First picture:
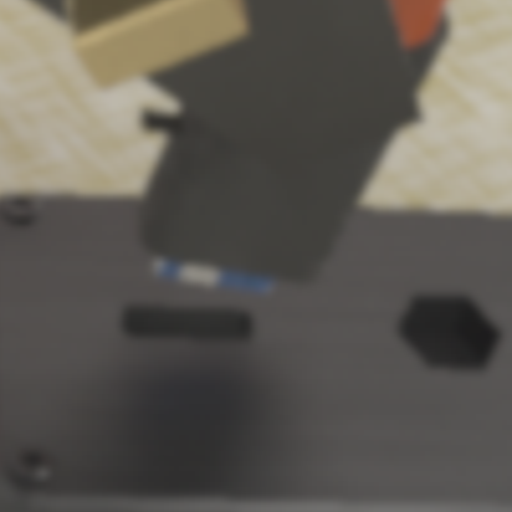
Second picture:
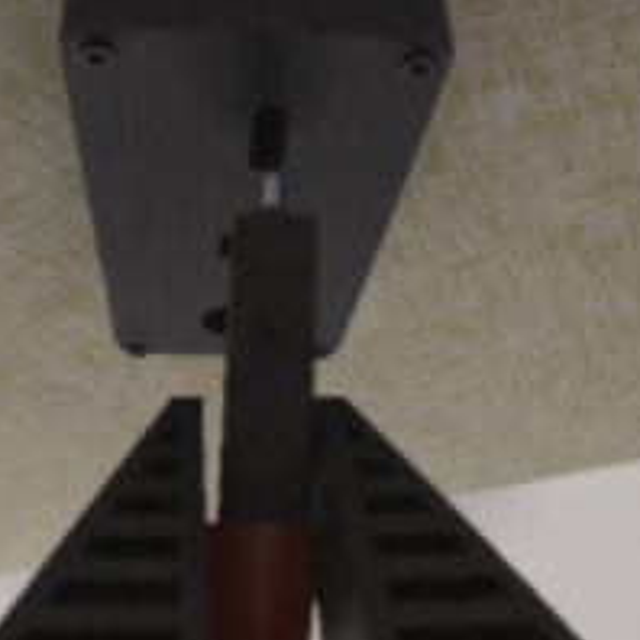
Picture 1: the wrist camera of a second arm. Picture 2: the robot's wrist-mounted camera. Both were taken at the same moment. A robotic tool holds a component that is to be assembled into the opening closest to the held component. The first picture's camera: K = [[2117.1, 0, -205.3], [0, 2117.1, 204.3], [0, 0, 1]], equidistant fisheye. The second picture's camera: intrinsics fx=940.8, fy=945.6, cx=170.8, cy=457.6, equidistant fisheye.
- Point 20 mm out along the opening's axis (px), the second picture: (272, 252)

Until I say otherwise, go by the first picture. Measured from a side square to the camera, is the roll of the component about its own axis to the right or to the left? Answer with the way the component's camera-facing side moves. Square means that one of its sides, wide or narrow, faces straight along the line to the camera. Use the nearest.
Right
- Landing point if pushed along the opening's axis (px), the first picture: (200, 320)
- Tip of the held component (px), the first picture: (211, 274)
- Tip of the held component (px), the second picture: (273, 194)
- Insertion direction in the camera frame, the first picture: [-0.02, 0.70, 0.71]

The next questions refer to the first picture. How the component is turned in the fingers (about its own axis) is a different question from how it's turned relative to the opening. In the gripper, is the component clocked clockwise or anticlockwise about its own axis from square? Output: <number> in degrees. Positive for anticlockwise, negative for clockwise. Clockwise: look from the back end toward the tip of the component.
0

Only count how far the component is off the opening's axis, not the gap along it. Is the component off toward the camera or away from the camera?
away from the camera
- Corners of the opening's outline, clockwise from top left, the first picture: (118, 304), (251, 309), (256, 341), (121, 336)
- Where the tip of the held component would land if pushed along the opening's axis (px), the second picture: (271, 146)
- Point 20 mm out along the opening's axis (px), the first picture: (211, 217)

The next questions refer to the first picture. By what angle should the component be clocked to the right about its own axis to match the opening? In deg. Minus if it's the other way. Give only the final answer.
0

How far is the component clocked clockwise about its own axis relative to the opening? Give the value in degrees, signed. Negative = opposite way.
0

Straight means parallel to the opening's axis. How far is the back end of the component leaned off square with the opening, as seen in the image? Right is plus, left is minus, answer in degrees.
10°

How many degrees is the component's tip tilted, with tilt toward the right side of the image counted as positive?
-10°
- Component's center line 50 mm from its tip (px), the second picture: (260, 524)
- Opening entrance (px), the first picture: (187, 322)
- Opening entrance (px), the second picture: (269, 140)
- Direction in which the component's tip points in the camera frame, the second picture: [0.06, -0.99, 0.10]
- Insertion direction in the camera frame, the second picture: [0.02, -0.97, 0.26]
